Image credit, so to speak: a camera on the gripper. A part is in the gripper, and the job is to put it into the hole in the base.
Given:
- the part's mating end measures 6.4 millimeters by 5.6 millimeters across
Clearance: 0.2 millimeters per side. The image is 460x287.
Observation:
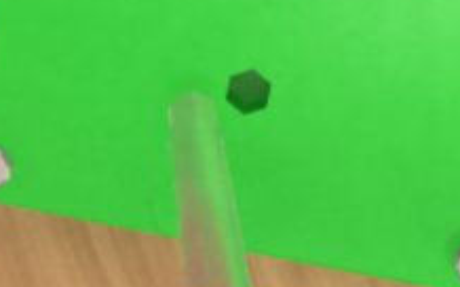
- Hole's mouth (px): [248, 91]
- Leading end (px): [191, 112]
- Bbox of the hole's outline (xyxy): [226, 69, 271, 114]
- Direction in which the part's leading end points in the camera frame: [-0.14, -0.28, 0.95]
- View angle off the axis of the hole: 12°
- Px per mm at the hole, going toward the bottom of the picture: 6.9
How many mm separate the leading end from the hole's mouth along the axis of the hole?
Hard to tell from nearly end-on: roughly 8 to 29 mm. A look from the side would settle it.
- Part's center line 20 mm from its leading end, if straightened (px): [176, 150]
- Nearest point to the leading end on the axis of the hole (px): [240, 124]
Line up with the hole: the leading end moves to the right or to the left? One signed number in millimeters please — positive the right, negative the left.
6.3
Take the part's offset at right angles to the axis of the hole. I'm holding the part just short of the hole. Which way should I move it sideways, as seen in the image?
Right.
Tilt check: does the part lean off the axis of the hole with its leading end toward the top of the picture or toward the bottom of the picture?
Up
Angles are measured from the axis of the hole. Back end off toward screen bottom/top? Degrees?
Toward screen bottom, 9°
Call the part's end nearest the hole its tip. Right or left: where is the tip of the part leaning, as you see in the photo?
left
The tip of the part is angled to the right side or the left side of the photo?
It is angled to the left side.
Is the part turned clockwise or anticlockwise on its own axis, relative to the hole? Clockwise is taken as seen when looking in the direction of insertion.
Anticlockwise
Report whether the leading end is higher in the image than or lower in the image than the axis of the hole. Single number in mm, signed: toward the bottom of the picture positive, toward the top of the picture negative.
-1.6
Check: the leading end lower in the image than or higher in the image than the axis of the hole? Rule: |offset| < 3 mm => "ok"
ok
